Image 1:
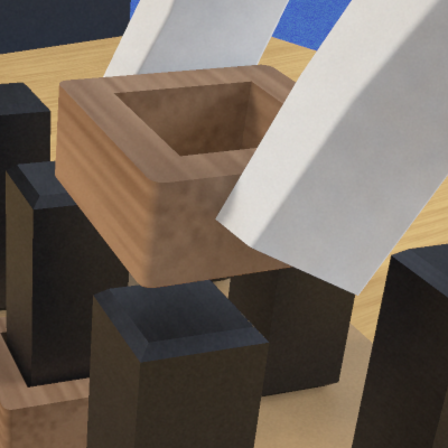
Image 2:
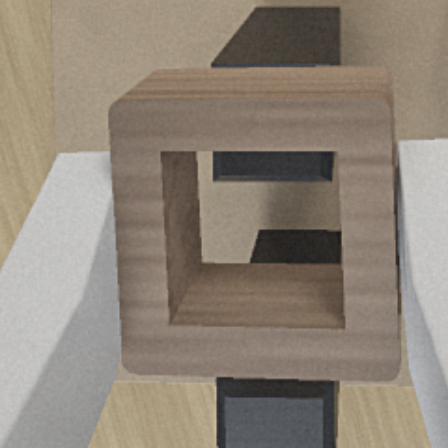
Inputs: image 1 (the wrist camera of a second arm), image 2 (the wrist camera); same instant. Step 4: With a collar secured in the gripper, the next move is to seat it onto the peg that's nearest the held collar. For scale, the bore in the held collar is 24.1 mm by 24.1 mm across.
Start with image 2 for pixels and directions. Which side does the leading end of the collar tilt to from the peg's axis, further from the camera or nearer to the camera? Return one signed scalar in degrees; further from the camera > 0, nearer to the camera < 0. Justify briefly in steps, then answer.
If it were straight, the collar would be seen about 24° from end-on
It's seen about 26° from end-on
Its back end leans 26 - 24 = 2° further from the camera, so its leading end points nearer to the camera
Answer: -2

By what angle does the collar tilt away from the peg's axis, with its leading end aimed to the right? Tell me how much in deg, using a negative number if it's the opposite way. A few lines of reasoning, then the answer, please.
Leading end at (274, 188)
10 mm back along its center line: (261, 218)
If it were straight, that would be at (265, 218)
The difference has a component of 4.2 px to the left
At about 7.04 px/mm, that's 4.2 / 7.04 = 0.6 mm
Its back end leans asin(0.6 / 10) = 3° that way, so its leading end points to the right
Answer: +3

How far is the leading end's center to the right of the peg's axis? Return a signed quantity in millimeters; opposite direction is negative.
+3.7

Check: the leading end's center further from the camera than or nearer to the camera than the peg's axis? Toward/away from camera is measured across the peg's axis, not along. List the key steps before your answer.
Image 2: leading end at (274, 188), peg at (270, 126)
Image 1: leading end at (205, 211), peg at (178, 307)
Let g be the gap along the axis, d the offset away from image 2's camera, and s the offset to the right in image 2
s ≈ 3.7 mm
In image 2 it looks 8.4 mm out along the axis: 0.35 g + 0.94 d - 0.04 s = 8.4
In image 1 it looks 15.4 mm out along the axis: 0.87 g + 0.07 d + 0.48 s = 15.4
Solving: g = 15.4 mm, d = 3.4 mm
Answer: further

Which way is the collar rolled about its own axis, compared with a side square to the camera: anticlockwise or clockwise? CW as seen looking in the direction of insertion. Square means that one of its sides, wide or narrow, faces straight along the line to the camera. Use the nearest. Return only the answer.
anticlockwise

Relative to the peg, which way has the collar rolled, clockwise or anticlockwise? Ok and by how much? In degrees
anticlockwise, 2°

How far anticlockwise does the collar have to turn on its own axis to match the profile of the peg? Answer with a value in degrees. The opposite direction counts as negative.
-2
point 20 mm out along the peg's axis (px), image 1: (189, 192)
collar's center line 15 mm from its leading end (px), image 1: (218, 122)
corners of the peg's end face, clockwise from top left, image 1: (108, 288), (205, 275), (253, 326), (148, 342)
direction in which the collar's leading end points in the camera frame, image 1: [-0.04, 0.85, 0.53]
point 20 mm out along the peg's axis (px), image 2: (253, 172)
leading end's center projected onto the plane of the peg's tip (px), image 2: (284, 150)
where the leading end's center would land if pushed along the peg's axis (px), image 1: (197, 296)

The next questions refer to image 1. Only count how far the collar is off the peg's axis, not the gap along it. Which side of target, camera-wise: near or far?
Far.

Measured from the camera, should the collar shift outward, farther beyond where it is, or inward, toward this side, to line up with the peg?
Inward

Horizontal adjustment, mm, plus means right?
-2.8 mm

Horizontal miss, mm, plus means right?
2.8 mm

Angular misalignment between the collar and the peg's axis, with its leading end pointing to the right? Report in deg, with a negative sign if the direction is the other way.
-2

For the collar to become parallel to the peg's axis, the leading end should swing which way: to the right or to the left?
right
